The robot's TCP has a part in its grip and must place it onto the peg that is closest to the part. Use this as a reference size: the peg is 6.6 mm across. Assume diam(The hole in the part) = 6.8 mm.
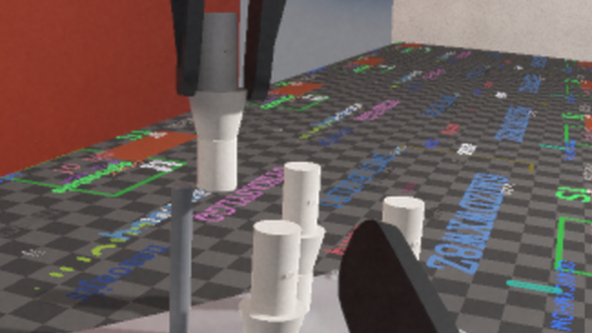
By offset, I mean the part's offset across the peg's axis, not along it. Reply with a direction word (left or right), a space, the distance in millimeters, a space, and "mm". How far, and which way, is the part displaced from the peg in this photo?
right 10.5 mm
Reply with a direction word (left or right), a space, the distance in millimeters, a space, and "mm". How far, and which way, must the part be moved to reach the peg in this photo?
left 10.5 mm
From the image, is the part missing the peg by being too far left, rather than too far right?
No
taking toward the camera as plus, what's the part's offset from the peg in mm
+4.2 mm
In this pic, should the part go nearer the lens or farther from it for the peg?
Farther
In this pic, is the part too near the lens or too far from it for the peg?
Too near
